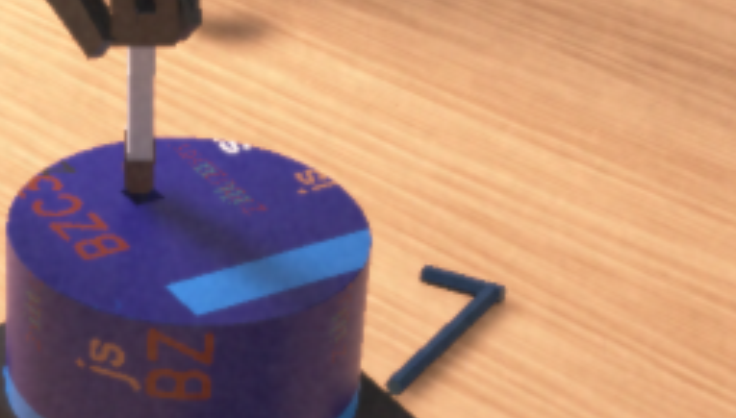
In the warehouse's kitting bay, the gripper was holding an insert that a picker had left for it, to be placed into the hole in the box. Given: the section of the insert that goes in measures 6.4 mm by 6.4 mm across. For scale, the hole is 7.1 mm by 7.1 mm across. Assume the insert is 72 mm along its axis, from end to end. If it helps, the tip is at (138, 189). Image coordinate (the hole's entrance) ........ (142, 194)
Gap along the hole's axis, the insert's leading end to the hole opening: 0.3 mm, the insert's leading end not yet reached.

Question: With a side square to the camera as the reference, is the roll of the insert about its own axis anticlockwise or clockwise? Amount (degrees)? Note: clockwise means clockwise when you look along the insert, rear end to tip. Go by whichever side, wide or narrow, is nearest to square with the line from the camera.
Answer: Can't tell exactly from this view: probably between 27° clockwise and 17° anticlockwise. I'd look again from closer, or from another side.
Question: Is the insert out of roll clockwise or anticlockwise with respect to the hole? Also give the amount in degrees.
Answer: Can't tell exactly from this view: somewhere between 66° clockwise and 22° clockwise. A closer look or another angle would help.
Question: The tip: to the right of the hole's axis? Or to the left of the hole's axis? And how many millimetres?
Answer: 1 mm left
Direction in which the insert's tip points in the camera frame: [0.04, 0.85, 0.53]
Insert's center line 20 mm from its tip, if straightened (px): (141, 107)
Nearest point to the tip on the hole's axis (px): (142, 193)
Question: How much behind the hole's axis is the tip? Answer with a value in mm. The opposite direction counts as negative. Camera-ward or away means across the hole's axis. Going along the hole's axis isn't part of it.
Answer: +2
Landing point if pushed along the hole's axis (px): (138, 190)
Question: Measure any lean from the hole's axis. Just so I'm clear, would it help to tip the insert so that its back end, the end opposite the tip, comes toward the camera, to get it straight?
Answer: No
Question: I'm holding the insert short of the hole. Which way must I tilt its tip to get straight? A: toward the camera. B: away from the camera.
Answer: A
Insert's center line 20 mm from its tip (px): (140, 109)
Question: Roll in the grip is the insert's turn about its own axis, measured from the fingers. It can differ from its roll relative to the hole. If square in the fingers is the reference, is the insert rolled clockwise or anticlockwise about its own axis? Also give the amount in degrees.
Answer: Hard to tell from this view: probably between 61° clockwise and 17° clockwise. I'd look again from closer, or from another side.
